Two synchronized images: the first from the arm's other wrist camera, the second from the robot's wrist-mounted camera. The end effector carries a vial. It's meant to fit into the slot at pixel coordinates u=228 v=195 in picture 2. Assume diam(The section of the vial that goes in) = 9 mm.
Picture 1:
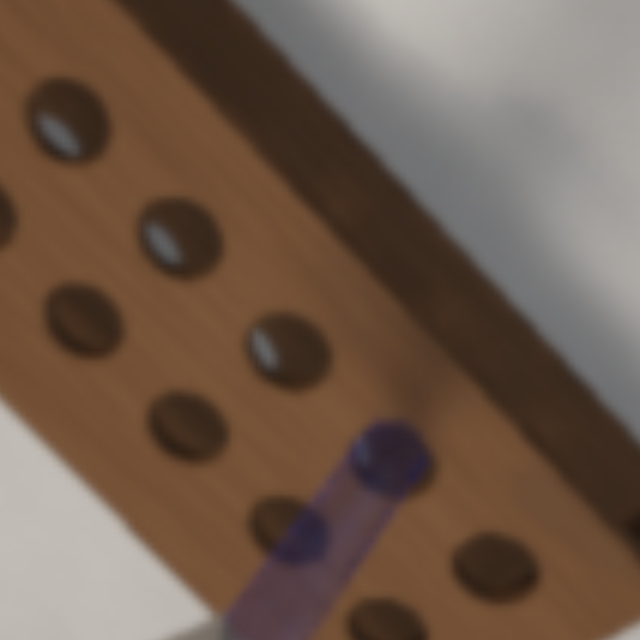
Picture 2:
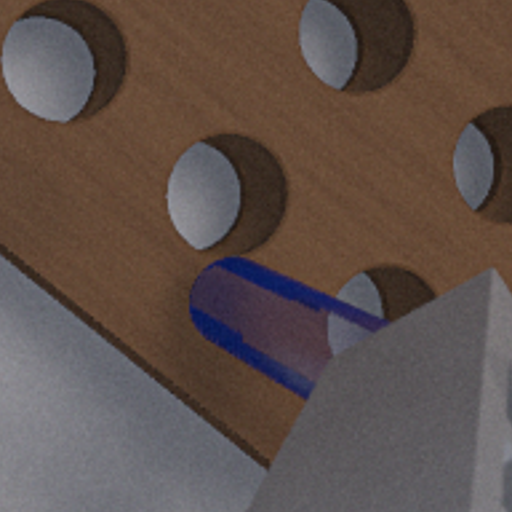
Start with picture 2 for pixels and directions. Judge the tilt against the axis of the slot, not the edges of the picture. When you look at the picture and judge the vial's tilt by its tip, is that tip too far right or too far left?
The tip is too far left.

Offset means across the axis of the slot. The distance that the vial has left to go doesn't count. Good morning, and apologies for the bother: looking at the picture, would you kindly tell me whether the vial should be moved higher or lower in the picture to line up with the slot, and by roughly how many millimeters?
Higher, by 10.5 mm

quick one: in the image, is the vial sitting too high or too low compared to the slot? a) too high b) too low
b

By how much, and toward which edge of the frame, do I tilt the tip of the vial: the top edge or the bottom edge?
6° toward the bottom edge

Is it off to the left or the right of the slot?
left

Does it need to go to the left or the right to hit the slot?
right

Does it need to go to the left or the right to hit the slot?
right
